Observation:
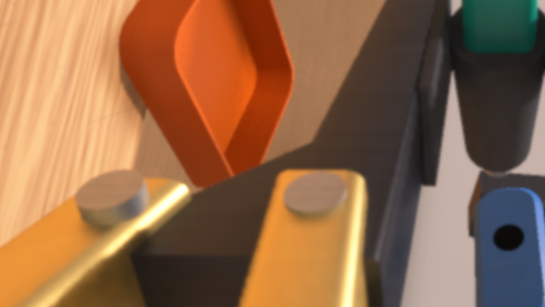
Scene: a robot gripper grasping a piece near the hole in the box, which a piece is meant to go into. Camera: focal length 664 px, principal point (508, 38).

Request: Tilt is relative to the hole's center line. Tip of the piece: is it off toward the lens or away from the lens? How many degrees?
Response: Away from the lens, 10°
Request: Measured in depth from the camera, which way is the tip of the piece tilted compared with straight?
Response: Away from the camera
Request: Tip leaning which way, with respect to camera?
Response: Away from the camera.
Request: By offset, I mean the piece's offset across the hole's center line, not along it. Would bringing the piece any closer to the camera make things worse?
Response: No
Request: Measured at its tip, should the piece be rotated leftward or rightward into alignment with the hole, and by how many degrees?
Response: Rightward, 5°
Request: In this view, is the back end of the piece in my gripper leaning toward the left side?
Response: No
